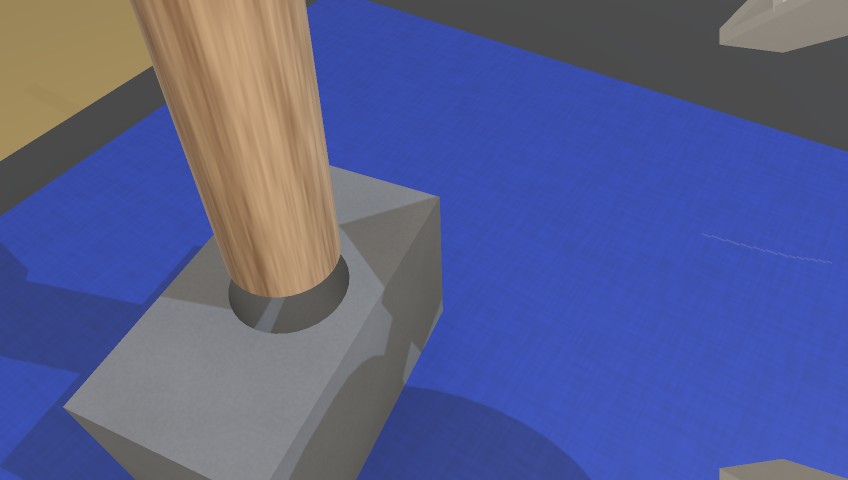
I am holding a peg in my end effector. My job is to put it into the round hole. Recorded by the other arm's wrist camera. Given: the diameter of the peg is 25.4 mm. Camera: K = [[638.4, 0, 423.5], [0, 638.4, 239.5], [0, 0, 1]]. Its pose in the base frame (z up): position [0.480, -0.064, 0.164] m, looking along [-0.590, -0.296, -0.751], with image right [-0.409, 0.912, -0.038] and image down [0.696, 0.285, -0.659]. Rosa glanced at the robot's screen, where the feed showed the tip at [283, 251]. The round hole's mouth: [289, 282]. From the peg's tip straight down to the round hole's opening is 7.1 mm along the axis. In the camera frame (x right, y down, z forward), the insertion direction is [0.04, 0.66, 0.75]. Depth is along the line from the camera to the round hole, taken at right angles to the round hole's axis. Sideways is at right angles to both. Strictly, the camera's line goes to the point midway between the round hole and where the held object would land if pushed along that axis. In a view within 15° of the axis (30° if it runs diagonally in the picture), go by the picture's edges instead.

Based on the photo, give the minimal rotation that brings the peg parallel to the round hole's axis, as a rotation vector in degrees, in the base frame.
[2, 1, 0]
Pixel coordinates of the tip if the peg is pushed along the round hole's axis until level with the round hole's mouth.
[289, 271]
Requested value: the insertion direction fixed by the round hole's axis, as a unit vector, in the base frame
[0.00, 0.00, -1.00]
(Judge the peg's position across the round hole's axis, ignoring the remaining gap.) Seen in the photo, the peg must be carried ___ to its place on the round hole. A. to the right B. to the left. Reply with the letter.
B
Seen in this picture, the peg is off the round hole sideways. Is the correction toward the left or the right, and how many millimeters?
Toward the left, 1 mm
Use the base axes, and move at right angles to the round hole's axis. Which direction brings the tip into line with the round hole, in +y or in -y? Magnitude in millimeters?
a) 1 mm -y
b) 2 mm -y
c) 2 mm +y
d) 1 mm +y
c
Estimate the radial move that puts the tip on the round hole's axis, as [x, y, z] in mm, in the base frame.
[2.9, 1.6, 0.0]
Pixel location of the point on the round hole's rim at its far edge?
[276, 241]
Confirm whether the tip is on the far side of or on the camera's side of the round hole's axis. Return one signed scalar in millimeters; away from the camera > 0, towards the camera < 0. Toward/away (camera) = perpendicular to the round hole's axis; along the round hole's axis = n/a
3
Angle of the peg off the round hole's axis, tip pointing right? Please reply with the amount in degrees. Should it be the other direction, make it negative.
-2.3
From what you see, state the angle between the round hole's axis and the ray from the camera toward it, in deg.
39.8
